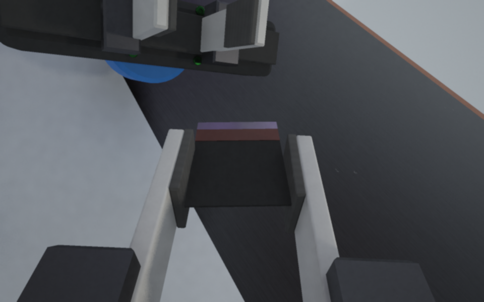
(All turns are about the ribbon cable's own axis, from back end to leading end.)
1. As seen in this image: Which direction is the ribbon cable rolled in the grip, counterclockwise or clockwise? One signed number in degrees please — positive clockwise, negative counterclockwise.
-2
